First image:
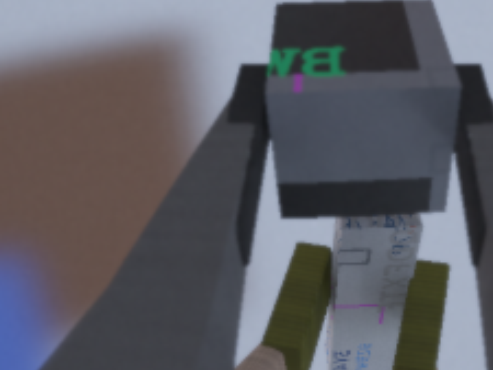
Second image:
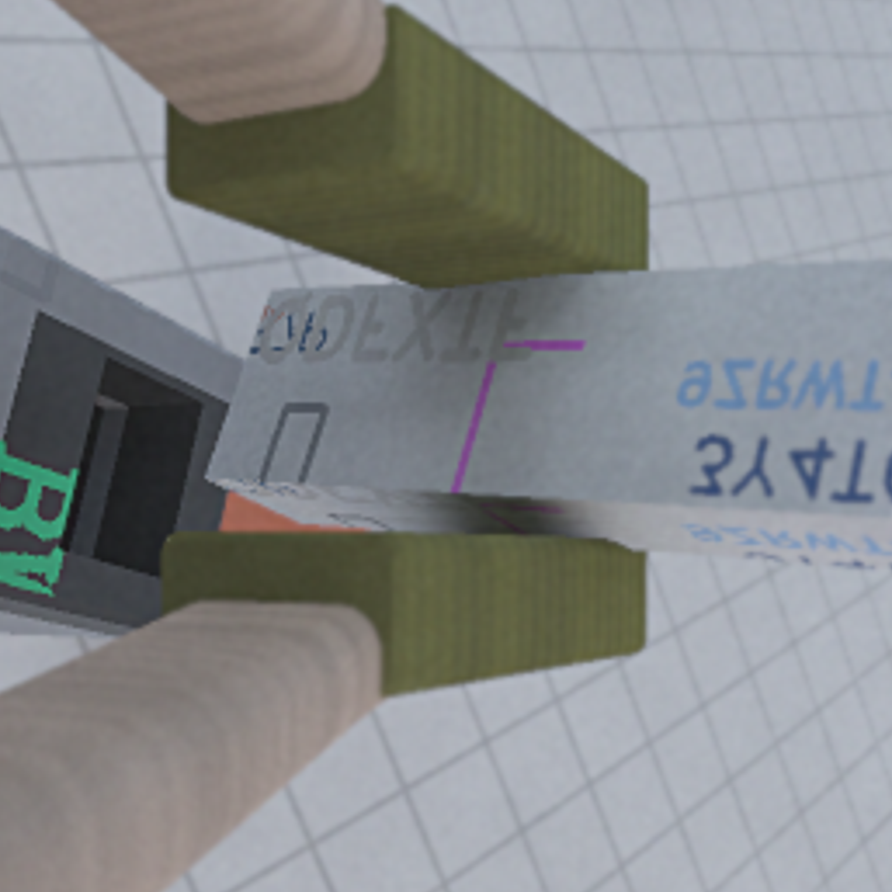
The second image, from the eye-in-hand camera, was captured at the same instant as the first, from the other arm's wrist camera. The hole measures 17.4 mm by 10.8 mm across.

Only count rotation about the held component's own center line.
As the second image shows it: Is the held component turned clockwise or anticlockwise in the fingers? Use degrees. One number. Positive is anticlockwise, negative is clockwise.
-19

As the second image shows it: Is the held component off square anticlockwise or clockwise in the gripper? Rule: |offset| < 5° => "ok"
clockwise

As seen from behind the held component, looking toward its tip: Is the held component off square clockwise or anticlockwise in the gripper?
clockwise
